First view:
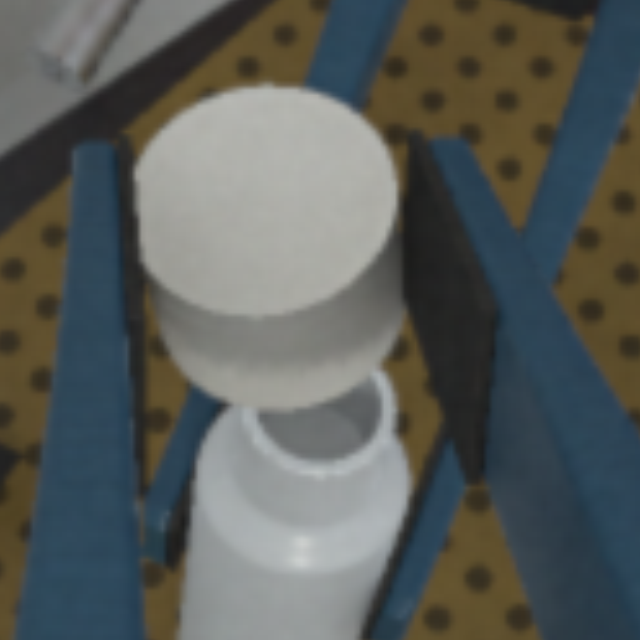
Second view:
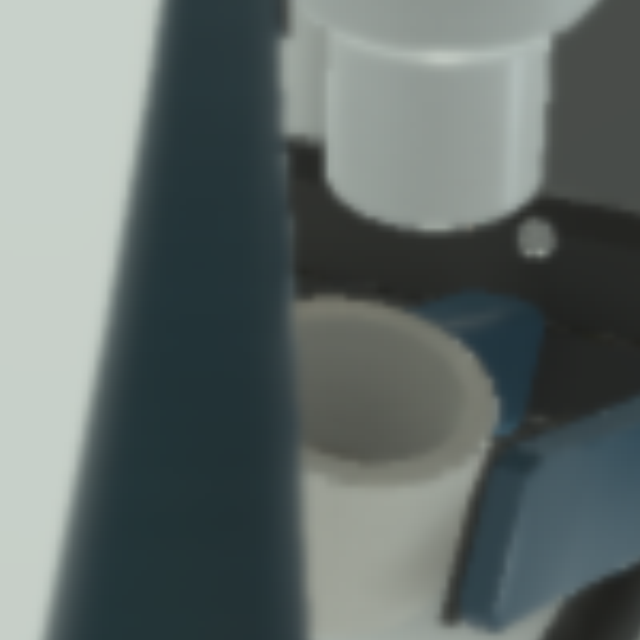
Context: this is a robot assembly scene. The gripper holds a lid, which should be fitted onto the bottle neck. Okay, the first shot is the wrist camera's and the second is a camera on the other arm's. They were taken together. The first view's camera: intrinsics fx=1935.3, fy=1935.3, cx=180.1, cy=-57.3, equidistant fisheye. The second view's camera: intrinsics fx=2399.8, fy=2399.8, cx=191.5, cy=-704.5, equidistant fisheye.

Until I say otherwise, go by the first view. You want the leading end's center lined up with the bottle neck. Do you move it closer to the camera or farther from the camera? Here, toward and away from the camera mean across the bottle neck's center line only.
Farther
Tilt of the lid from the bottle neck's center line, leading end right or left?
Right
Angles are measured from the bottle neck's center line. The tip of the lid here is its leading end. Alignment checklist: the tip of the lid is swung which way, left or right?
right
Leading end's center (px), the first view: (281, 300)
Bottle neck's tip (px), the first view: (319, 404)
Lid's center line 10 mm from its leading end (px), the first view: (269, 240)
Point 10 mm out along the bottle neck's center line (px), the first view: (329, 354)
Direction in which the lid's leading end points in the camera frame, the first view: [0.14, 0.64, 0.76]
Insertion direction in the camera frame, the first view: [-0.04, 0.65, 0.76]
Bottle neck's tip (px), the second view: (433, 172)
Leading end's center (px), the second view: (356, 387)
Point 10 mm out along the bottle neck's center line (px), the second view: (427, 288)
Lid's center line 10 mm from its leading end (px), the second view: (331, 479)
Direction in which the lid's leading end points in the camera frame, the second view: [0.15, -0.95, -0.28]
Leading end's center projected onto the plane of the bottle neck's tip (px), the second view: (364, 154)
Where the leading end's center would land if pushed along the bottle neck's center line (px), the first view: (264, 410)
